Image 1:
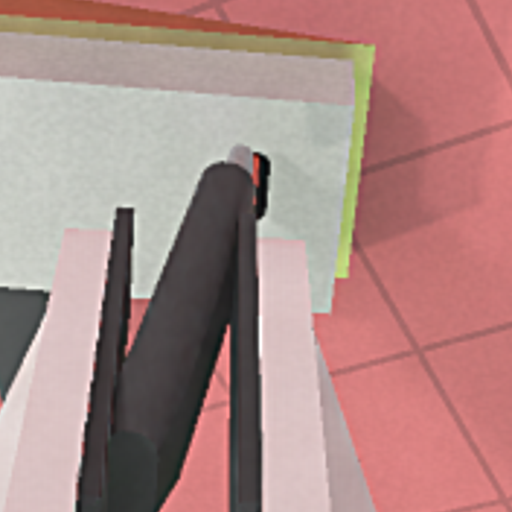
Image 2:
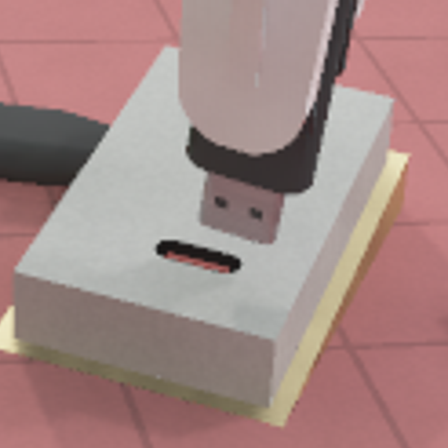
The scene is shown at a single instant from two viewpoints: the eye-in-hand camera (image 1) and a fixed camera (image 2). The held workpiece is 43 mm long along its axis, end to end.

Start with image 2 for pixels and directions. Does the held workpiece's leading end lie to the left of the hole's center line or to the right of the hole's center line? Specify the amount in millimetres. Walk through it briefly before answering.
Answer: Tip at (236, 231), hole at (198, 256)
Gap along the axis ≈ 3.3 mm
Pushed straight in, it lands at (234, 256)
Its miss has a component of 36.2 px right
Scale that way ≈ 9.86 px/mm
Offset = 36.2 / 9.86 = 3.7 mm
=> right, 3.7 mm
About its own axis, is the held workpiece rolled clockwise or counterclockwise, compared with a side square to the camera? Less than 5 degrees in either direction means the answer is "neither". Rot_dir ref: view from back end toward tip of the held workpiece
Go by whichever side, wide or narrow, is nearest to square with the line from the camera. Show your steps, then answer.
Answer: Across its tip, its midline runs from (198, 219) to (274, 243)
Square to the camera, that would run from (196, 222) to (276, 239)
So it's rolled about 11° clockwise
=> clockwise
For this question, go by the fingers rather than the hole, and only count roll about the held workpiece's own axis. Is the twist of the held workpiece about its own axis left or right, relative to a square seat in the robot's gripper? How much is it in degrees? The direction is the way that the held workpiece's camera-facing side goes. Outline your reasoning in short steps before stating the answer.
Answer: Across its tip, its midline runs from (198, 219) to (274, 243)
Square in the fingers, that would run from (198, 219) to (274, 243)
So it's rolled about 0°
=> 0 degrees
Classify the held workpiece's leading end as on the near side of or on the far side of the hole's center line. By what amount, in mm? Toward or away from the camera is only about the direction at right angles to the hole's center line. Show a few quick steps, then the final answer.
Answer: Image 2: tip at (236, 231), hole at (198, 256)
Image 1: tip at (240, 178), hole at (253, 187)
Let g be the gap along the axis, d the offset away from image 2's camera, and s the offset to the right in image 2
s ≈ 3.7 mm
In image 2 it looks 2.8 mm out along the axis: 0.79 g + 0.61 d - 0.01 s = 2.8
In image 1 it looks -1.4 mm across the axis (right is positive): -0.96 d - 0.28 s = -1.4
Solving: g = 3.3 mm, d = 0.4 mm
=> far side, 0.4 mm
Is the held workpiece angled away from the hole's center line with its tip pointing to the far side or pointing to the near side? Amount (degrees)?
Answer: near side, 7 degrees
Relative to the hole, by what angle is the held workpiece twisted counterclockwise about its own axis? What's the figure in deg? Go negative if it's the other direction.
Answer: 0
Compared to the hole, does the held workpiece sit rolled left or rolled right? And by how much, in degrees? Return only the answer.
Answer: 0 degrees
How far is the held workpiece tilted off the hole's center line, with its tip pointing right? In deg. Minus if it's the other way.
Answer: -6
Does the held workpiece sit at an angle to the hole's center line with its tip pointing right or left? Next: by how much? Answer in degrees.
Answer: left, 6 degrees
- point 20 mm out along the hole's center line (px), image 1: (241, 318)
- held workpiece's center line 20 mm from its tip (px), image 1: (197, 296)
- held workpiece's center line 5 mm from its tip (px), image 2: (245, 188)
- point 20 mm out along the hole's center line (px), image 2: (209, 92)
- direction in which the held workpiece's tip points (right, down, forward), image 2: [-0.15, 0.90, 0.41]
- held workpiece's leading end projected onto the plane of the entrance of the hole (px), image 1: (242, 159)
